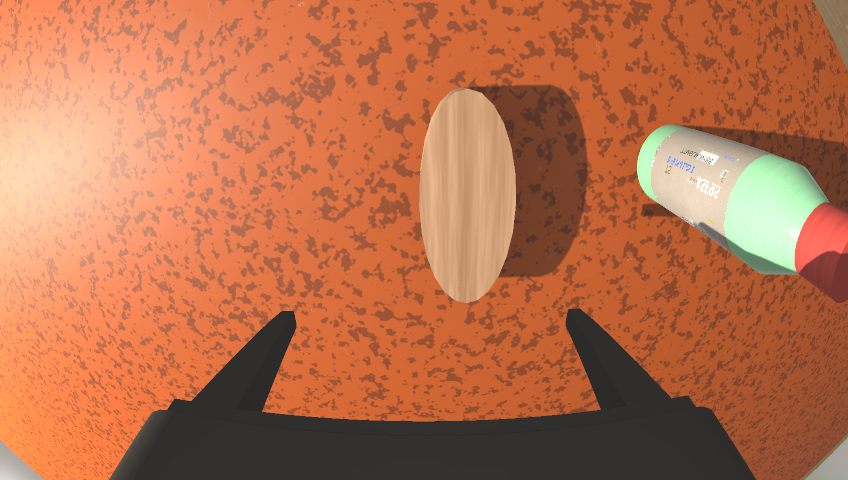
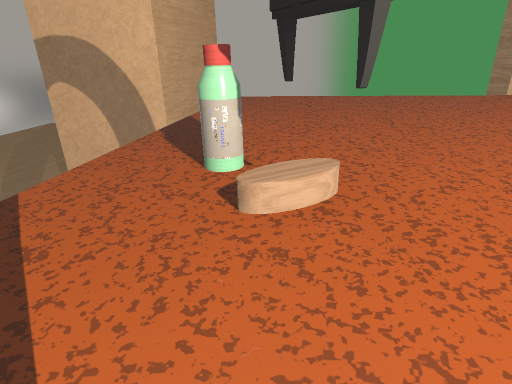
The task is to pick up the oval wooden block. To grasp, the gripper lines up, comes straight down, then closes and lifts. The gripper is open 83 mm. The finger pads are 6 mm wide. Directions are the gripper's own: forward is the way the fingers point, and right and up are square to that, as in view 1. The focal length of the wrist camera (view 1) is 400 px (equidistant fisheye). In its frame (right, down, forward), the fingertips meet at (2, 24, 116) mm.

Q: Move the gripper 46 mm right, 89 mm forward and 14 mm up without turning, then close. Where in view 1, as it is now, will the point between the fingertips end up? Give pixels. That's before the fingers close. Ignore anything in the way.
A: (523, 190)

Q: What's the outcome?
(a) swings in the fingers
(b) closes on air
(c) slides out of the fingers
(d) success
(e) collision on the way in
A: e

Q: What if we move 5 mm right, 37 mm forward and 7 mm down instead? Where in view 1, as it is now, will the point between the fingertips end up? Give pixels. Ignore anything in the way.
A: (442, 282)

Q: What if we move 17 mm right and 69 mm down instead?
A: (473, 458)

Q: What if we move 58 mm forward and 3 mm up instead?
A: (430, 237)

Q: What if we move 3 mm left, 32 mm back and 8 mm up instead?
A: (419, 372)

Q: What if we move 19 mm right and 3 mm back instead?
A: (497, 324)

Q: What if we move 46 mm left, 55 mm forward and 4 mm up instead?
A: (321, 238)

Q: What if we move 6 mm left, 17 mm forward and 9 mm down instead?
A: (412, 316)
